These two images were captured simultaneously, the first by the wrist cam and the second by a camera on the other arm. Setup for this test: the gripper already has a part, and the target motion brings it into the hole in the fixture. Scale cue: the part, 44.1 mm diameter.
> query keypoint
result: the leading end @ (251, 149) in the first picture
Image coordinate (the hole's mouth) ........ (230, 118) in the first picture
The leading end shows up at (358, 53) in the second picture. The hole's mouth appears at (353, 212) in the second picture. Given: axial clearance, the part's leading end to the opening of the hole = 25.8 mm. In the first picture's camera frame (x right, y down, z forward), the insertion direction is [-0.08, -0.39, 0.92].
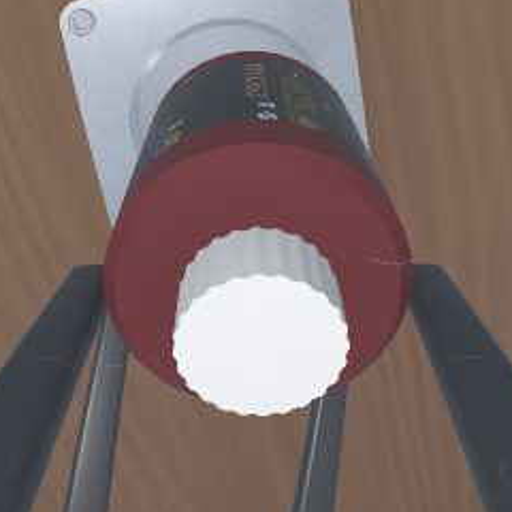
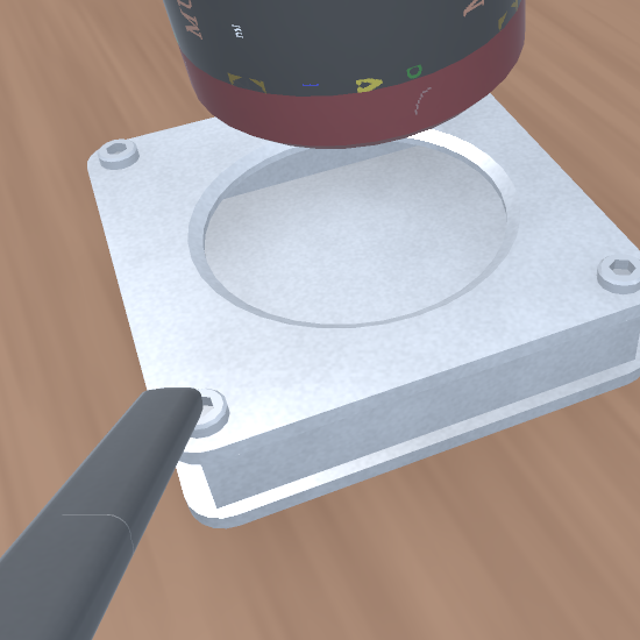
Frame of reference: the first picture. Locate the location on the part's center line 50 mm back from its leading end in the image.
(257, 266)
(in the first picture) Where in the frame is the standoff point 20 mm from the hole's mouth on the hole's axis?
(235, 140)
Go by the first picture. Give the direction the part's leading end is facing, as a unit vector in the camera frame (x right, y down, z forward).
[-0.01, -0.45, 0.89]
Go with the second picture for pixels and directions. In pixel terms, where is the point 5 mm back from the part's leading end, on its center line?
(352, 19)
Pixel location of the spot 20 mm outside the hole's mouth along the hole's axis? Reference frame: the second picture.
(339, 95)
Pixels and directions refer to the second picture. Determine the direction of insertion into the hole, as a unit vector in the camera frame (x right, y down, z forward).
[0.05, 0.71, 0.71]
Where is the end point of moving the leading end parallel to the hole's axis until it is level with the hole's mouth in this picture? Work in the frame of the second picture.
(374, 209)
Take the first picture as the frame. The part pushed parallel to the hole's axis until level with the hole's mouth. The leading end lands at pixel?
(243, 119)
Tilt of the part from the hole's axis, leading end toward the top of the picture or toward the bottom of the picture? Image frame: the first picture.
up
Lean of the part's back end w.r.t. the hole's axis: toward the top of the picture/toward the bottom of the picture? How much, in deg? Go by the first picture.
down, 4 degrees
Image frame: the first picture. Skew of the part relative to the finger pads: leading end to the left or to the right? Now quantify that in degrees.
left, 1 degree
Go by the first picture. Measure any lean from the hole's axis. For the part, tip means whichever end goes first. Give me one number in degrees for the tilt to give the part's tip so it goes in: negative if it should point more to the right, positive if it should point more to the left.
+4°
